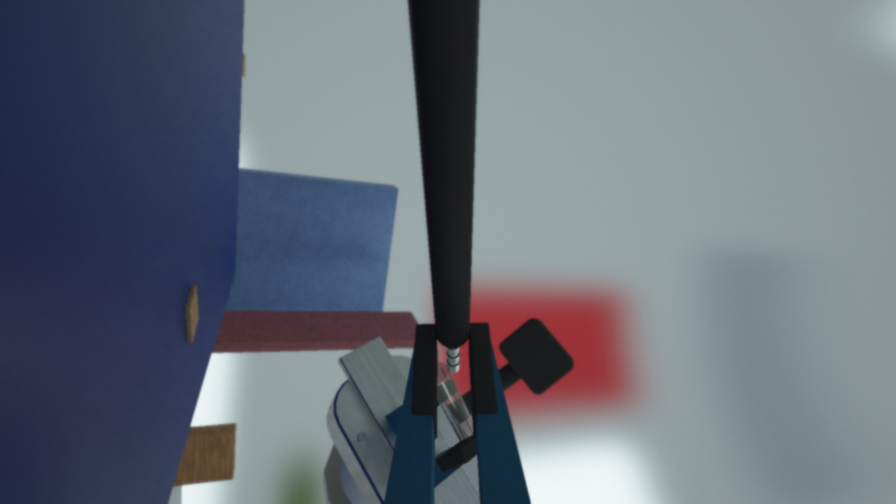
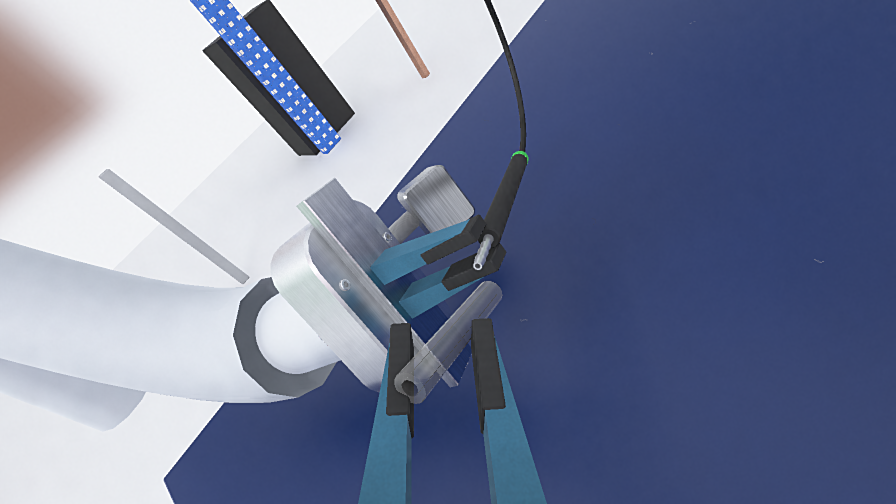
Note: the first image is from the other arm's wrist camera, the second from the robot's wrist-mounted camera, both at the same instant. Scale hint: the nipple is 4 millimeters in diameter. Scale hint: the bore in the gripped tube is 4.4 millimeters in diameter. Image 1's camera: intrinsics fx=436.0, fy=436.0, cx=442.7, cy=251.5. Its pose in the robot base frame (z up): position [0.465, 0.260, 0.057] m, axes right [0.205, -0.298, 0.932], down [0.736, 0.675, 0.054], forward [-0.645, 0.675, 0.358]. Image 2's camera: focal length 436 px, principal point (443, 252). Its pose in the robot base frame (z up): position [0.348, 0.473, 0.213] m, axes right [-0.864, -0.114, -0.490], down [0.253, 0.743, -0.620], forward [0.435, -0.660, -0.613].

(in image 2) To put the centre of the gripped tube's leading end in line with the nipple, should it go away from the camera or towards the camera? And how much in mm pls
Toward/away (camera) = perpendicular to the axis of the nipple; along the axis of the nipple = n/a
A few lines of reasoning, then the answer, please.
Image 2: leading end at (490, 292), nipple at (477, 266)
Image 1: leading end at (436, 372), nipple at (453, 368)
Let g be the gap along the axis, d the offset away from image 2's camera, and s the offset to the right in image 2
s ≈ 7.1 mm
In image 2 it looks 6.5 mm out along the axis: 0.56 g + 0.83 d - 0.03 s = 6.5
In image 1 it looks -5.7 mm across the axis (right is positive): -0.63 d - 0.78 s = -5.7
Solving: g = 11.6 mm, d = 0.3 mm
Final answer: Towards, 0.3 mm

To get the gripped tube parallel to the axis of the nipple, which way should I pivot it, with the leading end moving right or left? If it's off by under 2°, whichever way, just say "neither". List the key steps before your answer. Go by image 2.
Leading end at (490, 292)
50 mm back along its center line: (414, 383)
If it were straight, that would be at (451, 413)
The difference has a component of 45.4 px left
At about 4.28 px/mm, that's 45.4 / 4.28 = 10.6 mm
Its back end leans asin(10.6 / 50) = 12° that way, so its leading end points right
Final answer: Left

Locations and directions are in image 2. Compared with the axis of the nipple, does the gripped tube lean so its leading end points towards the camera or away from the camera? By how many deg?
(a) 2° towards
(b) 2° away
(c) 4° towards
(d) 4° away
d

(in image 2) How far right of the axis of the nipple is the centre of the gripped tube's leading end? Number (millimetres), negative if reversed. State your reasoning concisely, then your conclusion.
Leading end at (490, 292), nipple at (477, 266)
Gap along the axis ≈ 11.5 mm
Pushed straight on, it lands at (496, 273)
Its miss has a component of 20.2 px right
Scale that way ≈ 2.86 px/mm
Offset = 20.2 / 2.86 = 7.1 mm
Final answer: +7.1
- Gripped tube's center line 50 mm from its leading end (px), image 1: (466, 432)
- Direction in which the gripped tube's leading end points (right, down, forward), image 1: [-0.24, -0.69, -0.68]
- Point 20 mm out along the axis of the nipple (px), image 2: (464, 299)
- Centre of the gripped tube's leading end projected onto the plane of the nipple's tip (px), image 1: (435, 356)
